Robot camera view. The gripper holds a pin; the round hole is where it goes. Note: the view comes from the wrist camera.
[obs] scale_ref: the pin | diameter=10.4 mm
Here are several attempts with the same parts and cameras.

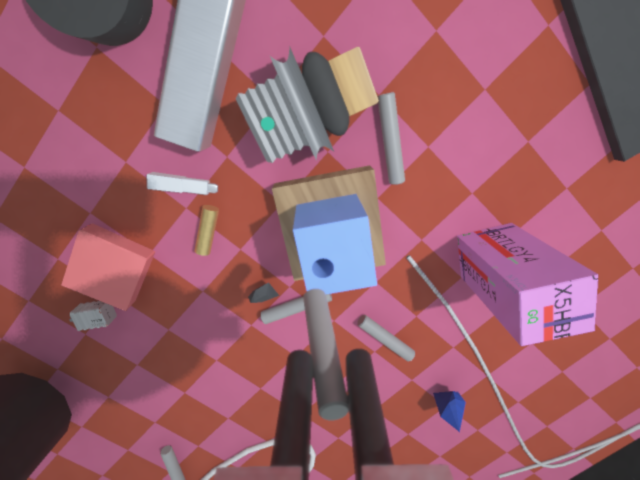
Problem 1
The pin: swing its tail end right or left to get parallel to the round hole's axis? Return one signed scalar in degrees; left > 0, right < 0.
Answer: 6
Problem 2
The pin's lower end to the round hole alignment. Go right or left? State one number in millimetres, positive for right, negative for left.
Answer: 4.9
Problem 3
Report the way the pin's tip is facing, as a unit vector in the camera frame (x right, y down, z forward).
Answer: [-0.13, -0.55, 0.82]

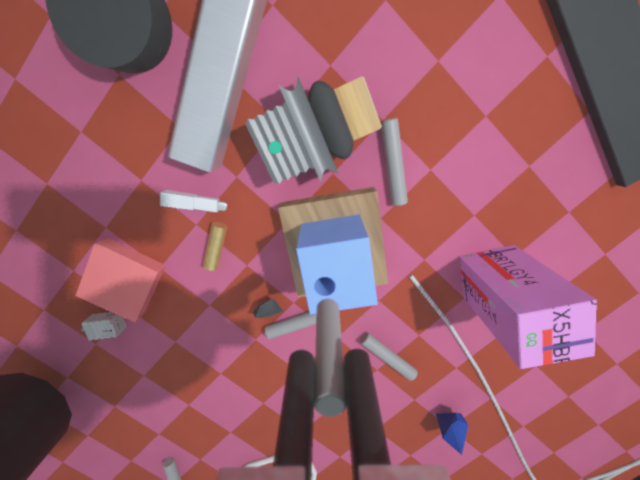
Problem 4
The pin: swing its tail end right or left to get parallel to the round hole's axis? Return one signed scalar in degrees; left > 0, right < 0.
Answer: 0
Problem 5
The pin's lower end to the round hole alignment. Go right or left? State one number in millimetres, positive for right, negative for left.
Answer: -1.2
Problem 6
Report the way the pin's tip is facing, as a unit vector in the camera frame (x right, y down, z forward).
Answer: [0.01, -0.40, 0.92]

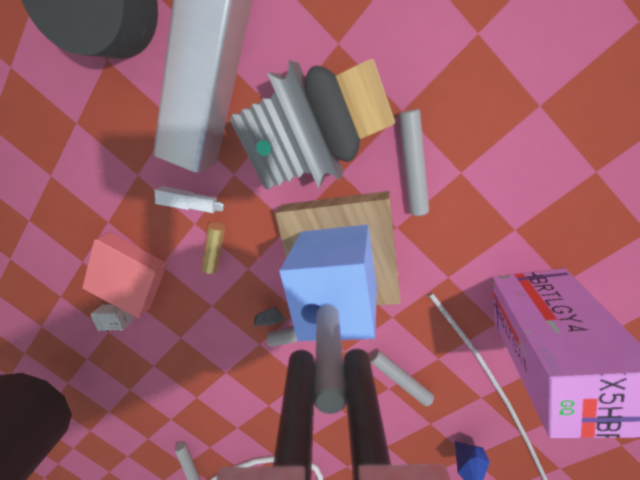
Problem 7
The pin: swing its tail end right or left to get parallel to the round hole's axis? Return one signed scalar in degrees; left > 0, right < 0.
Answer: 7
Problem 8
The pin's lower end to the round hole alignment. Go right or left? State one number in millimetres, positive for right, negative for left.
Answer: -6.7
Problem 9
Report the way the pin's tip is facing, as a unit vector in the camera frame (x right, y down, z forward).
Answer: [0.01, -0.31, 0.95]

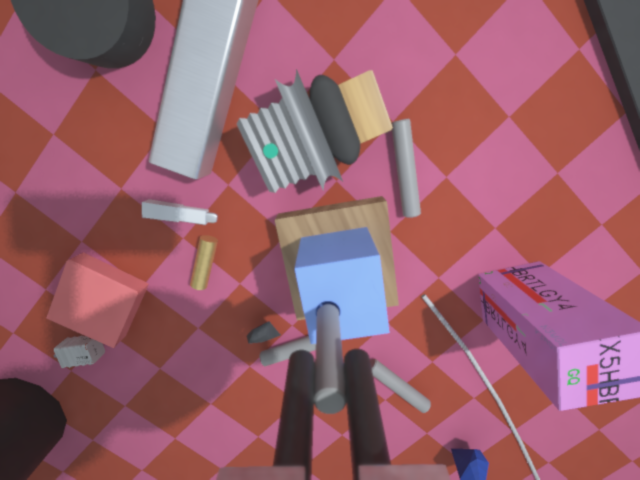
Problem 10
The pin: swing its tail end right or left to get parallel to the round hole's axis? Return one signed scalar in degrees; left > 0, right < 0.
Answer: 0
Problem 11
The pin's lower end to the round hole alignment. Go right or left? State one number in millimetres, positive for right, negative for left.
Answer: 0.0
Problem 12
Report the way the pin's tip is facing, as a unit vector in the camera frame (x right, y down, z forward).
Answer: [0.01, -0.31, 0.95]

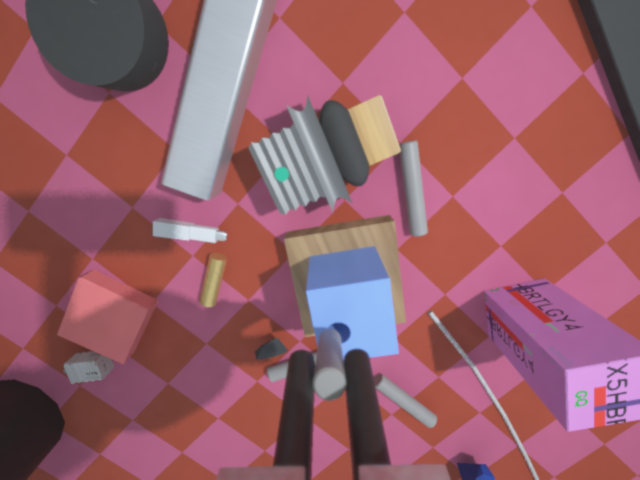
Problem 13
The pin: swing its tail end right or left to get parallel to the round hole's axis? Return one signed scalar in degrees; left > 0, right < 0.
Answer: 0
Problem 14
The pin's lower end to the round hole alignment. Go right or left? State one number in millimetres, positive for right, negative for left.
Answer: 4.2
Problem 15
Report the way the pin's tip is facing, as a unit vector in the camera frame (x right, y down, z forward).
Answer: [0.03, 0.03, 1.00]

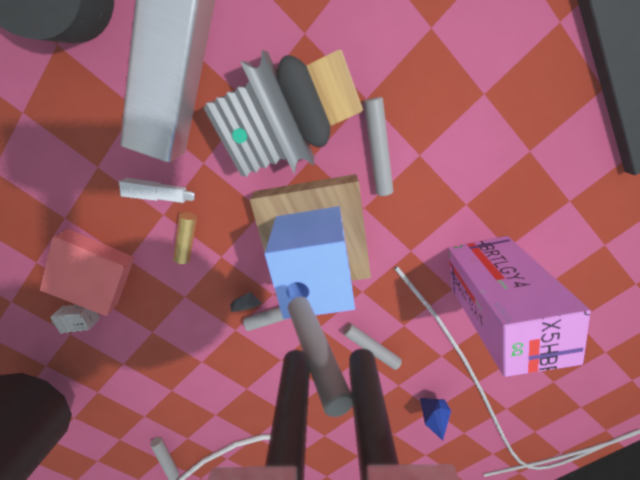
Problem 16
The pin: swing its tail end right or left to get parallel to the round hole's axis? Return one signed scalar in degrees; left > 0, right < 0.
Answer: 17
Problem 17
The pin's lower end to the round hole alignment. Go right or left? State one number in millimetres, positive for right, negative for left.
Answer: -1.0
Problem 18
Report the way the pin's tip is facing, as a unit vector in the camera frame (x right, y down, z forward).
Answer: [-0.30, -0.43, 0.85]

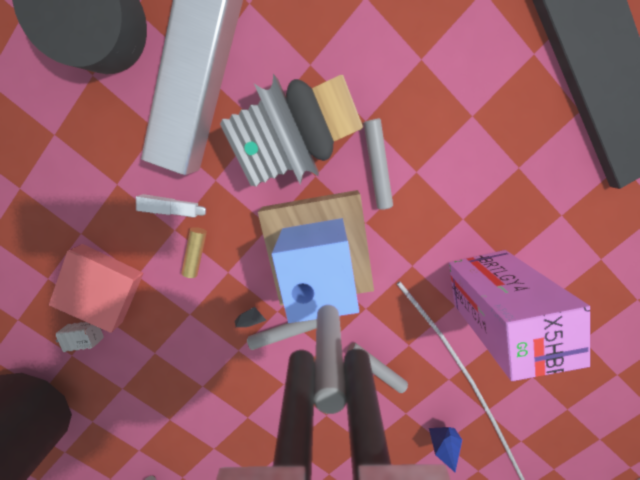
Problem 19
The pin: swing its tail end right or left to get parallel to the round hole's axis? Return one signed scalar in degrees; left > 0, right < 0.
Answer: 0
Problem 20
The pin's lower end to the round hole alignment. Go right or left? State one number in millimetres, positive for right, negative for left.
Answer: -12.8
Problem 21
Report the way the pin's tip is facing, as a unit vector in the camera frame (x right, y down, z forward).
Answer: [0.01, -0.31, 0.95]

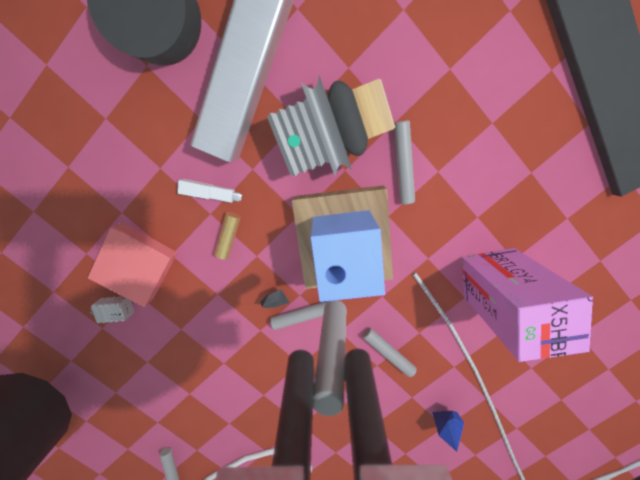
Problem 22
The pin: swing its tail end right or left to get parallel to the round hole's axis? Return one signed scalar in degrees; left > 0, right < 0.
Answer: -5
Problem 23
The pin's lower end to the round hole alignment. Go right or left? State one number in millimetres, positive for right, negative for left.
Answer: 1.6
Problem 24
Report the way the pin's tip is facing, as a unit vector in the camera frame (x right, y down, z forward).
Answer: [0.08, -0.37, 0.92]
